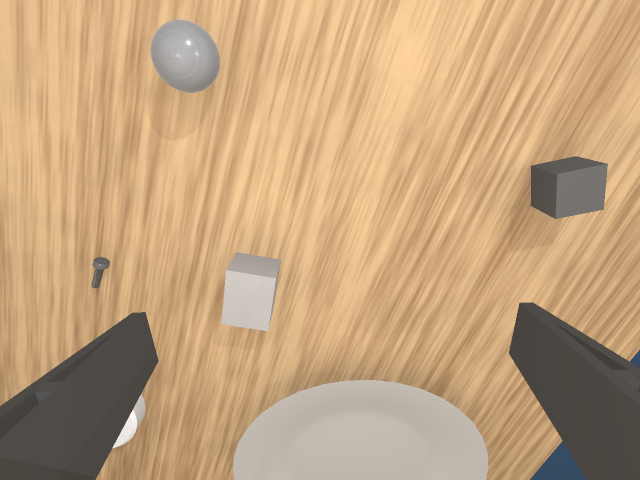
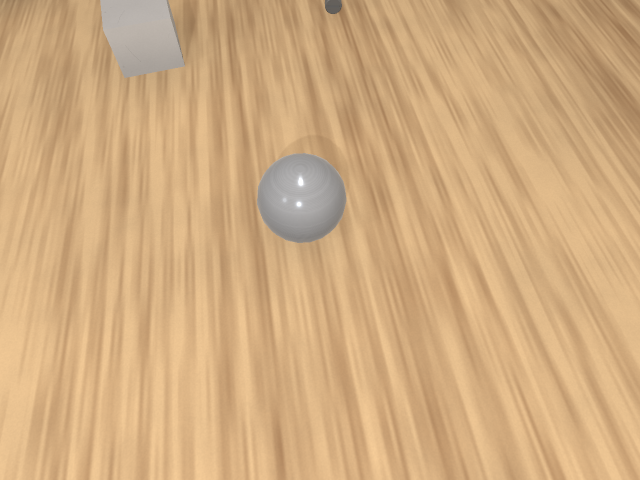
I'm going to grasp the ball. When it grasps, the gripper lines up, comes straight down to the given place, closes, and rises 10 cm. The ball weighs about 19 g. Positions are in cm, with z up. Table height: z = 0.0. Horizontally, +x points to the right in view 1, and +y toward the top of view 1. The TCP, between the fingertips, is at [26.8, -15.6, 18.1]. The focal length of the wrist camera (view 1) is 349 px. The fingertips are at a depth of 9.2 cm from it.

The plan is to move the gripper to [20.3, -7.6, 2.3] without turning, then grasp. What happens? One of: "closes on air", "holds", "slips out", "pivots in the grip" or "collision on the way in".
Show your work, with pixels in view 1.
Open fingertips: [139, 58] and [298, 52]
Their height above the table: 2.3 cm
Way in: clear.
The fingers overlap it by 1.6 cm from their tips.
Width at the pads: 3.8 cm
Once gripped, the pads press on it about 10° from head-on.
Weight: about 19 g
Center of mass: [186, 57], 0.0 cm horizontally from the middle of where it's gripped
The pads can hold that.
Answer: holds
